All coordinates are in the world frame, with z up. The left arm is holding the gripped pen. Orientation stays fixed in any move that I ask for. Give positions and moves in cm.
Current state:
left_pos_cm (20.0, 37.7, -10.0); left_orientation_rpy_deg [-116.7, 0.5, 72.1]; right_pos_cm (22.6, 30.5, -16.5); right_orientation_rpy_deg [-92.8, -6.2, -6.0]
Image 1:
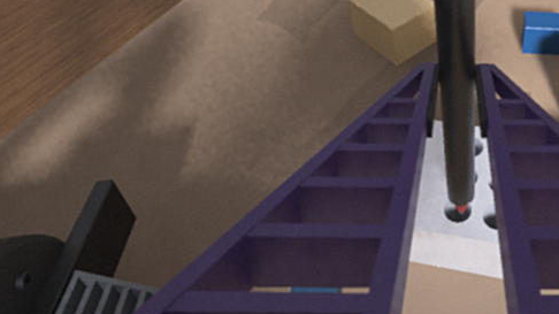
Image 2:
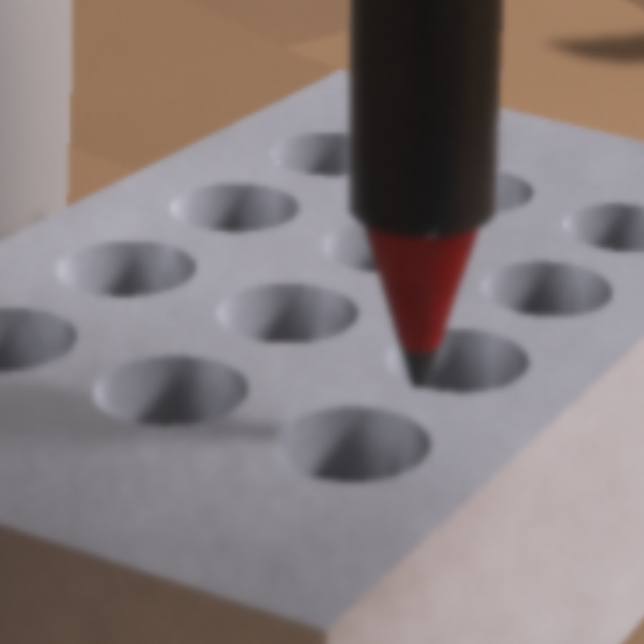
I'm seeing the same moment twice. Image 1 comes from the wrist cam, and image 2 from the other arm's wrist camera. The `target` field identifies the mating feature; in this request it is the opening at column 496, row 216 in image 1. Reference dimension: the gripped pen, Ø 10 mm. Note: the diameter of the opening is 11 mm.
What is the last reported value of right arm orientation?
[-92.8, -6.2, -6.0]
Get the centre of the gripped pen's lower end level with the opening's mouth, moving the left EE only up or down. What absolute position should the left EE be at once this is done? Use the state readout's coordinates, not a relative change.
(20.0, 37.7, -10.5)
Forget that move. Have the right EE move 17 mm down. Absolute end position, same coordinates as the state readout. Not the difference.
(22.6, 30.5, -18.2)
